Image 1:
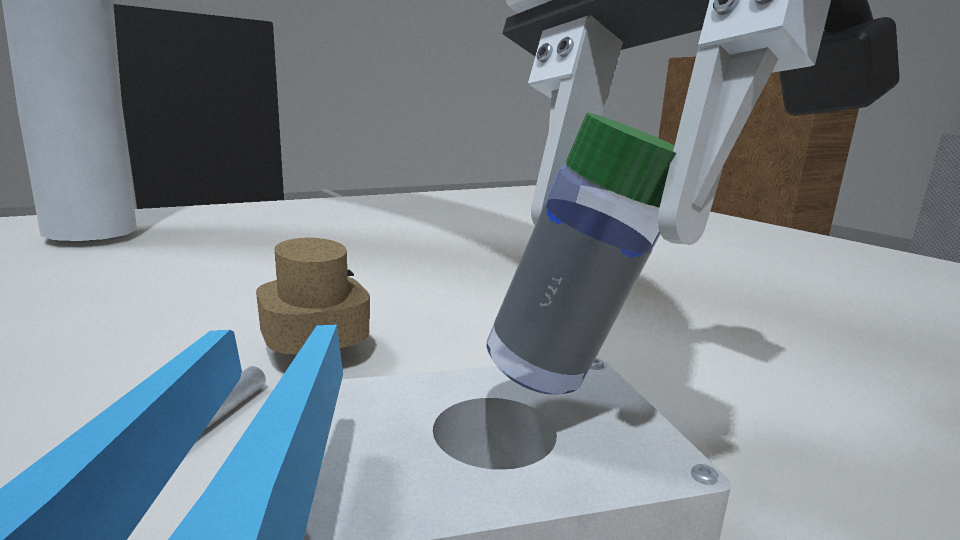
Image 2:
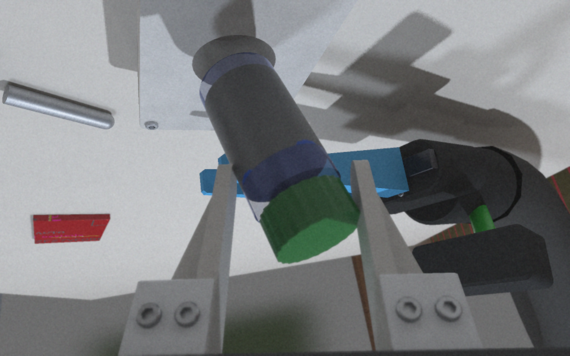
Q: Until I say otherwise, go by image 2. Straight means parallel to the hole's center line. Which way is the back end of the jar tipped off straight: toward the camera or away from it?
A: The back end is tipped toward the camera.
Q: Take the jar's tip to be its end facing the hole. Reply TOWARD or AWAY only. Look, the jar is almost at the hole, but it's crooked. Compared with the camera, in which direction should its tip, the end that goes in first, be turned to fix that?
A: TOWARD
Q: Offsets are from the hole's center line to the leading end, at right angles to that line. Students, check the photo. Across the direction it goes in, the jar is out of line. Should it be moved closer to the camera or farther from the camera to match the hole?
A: Farther
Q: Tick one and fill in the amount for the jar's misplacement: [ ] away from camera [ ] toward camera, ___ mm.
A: Toward camera, 12 mm
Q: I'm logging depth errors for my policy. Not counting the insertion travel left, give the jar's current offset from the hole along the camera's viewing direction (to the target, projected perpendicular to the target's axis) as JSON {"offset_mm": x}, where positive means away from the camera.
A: {"offset_mm": -12}
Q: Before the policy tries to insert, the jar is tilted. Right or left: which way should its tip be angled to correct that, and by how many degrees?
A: Right, 15 degrees
